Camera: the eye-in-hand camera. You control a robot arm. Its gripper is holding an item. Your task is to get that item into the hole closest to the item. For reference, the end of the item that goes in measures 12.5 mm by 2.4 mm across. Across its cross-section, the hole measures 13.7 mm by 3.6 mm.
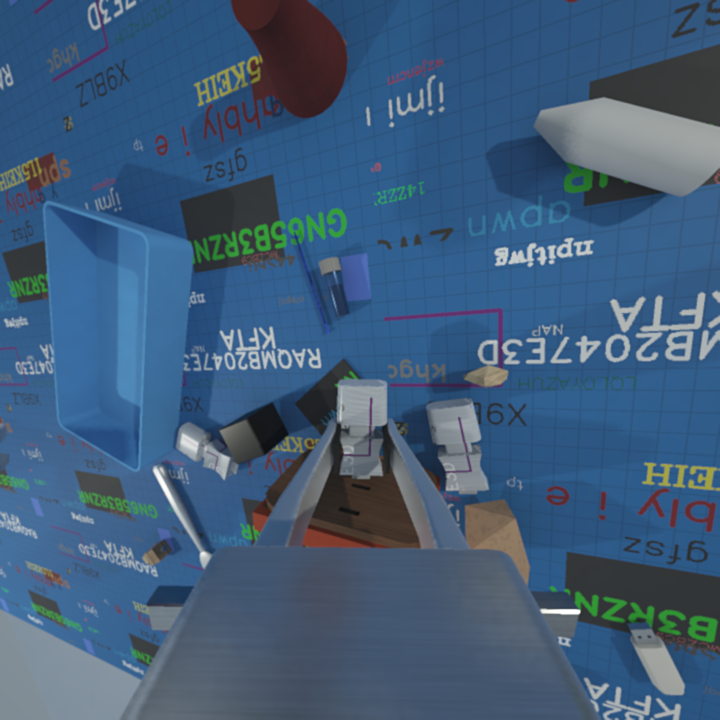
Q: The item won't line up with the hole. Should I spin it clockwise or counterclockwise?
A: Spin it 18° clockwise.
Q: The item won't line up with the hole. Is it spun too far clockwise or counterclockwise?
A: It's spun 18° too far counterclockwise.
